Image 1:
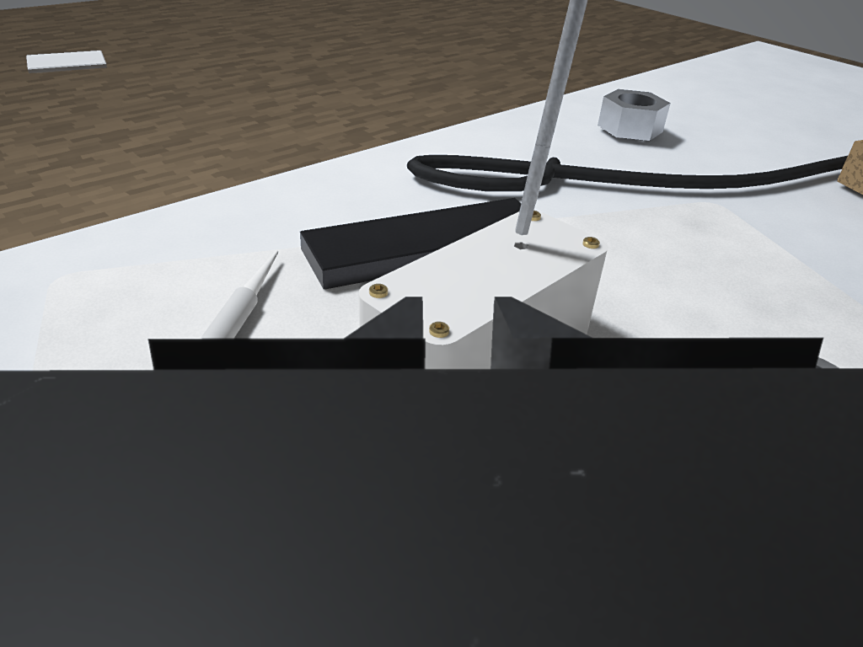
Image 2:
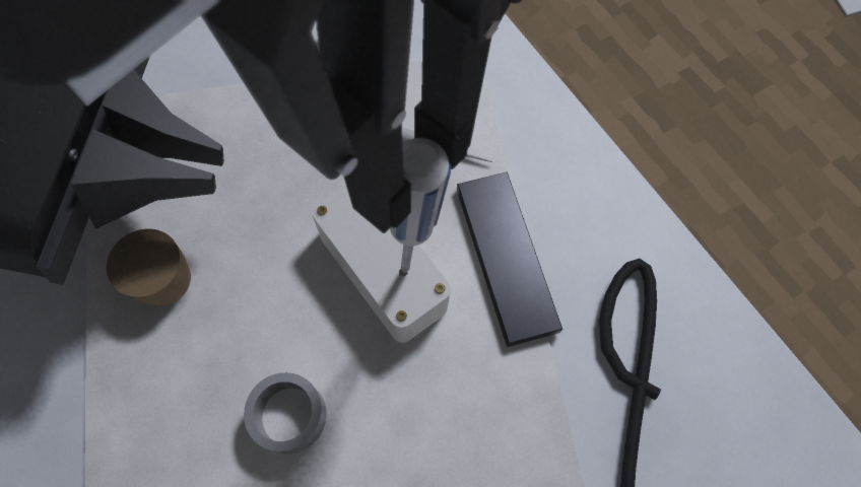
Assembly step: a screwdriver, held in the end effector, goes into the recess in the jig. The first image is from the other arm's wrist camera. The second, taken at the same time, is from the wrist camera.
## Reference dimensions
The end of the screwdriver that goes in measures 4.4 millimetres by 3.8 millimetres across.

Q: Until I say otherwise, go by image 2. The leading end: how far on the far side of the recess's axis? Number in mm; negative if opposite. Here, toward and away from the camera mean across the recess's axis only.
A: 0.3
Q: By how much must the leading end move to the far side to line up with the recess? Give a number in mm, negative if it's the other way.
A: -0.3
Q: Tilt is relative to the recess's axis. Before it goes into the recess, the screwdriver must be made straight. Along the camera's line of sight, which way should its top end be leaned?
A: Away from the camera
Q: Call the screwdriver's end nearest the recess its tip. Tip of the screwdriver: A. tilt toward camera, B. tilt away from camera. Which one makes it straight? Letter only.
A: A
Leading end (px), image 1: (521, 232)
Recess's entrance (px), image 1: (521, 245)
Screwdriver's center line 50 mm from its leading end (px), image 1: (563, 63)
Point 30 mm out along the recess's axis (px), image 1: (535, 153)
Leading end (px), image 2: (405, 268)
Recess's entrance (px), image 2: (403, 272)
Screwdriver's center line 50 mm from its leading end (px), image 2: (408, 241)
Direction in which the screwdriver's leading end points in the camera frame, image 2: [-0.07, 0.26, 0.96]
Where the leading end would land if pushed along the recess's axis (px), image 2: (405, 271)
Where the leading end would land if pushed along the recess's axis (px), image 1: (519, 244)
